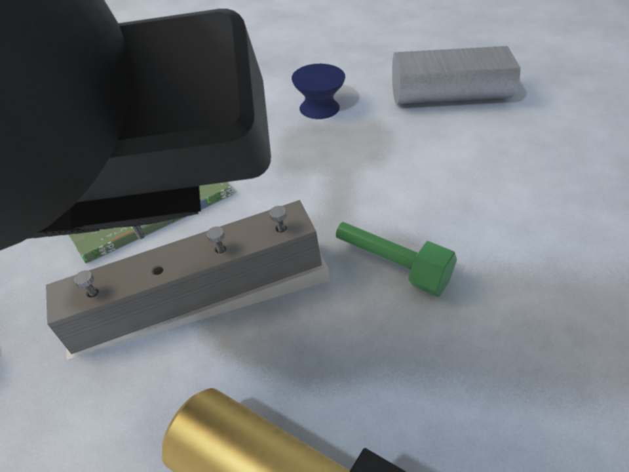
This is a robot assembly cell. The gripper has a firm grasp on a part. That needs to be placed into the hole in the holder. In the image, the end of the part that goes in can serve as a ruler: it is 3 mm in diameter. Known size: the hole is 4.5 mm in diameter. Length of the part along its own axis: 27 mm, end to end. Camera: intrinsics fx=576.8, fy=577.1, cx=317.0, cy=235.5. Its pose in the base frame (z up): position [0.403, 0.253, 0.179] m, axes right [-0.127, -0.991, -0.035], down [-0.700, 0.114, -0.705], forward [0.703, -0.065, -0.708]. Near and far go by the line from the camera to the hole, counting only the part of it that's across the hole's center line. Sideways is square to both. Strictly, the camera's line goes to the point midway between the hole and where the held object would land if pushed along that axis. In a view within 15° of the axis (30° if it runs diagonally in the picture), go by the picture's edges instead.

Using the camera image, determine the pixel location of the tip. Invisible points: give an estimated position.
(141, 236)

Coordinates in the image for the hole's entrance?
(157, 270)

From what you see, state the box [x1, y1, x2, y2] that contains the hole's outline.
[152, 265, 163, 274]

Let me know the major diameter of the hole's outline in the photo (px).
11

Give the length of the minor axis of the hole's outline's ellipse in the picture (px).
8

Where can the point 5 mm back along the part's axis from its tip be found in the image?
(137, 228)

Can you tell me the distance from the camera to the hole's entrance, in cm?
25.0 cm

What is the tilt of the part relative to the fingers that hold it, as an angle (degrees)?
27

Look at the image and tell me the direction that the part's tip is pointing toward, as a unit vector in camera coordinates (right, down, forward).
[0.13, 0.64, 0.76]

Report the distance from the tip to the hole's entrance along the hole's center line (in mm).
22

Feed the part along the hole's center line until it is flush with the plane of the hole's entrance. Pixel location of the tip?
(159, 272)

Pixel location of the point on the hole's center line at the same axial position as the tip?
(140, 234)

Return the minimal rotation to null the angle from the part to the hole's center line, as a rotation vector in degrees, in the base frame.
[1, 3, 0]

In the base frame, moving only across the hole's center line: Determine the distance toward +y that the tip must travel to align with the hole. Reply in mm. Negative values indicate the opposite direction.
1

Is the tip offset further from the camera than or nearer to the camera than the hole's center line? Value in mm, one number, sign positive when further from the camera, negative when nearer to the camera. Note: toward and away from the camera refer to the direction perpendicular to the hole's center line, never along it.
-1

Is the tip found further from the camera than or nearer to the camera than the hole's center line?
Nearer

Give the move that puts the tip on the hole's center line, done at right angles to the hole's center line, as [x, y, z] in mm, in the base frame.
[1.2, 0.8, 0.0]
